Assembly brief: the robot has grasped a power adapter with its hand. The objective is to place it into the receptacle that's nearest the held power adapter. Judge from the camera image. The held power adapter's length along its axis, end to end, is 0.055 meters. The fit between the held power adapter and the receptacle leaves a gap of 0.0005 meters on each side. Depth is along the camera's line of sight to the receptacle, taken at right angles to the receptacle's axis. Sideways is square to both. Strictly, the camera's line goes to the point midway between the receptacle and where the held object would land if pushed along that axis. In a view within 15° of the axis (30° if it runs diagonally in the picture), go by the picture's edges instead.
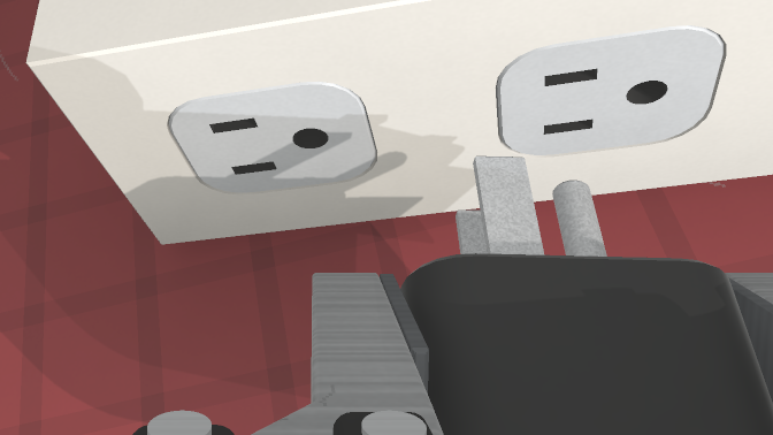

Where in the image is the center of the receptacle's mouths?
[605, 98]

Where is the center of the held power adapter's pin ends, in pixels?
[526, 186]

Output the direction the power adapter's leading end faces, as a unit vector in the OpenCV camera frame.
[0.03, -0.78, 0.62]

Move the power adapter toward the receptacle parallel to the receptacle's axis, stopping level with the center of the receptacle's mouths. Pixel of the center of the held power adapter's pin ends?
[505, 83]

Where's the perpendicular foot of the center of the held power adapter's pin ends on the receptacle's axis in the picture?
[633, 200]

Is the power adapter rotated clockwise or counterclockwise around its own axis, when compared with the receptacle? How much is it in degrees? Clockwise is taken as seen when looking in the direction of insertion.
14.5° clockwise

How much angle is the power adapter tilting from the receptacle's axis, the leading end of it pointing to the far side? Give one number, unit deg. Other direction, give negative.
3.0

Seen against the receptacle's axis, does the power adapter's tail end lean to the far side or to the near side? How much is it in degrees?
3.0° to the near side

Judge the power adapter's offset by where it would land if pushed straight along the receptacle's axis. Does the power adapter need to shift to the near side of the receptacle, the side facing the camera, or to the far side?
far

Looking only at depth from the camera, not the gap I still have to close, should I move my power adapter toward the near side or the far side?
Toward the far side.

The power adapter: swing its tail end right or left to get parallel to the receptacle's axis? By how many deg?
0.3° left
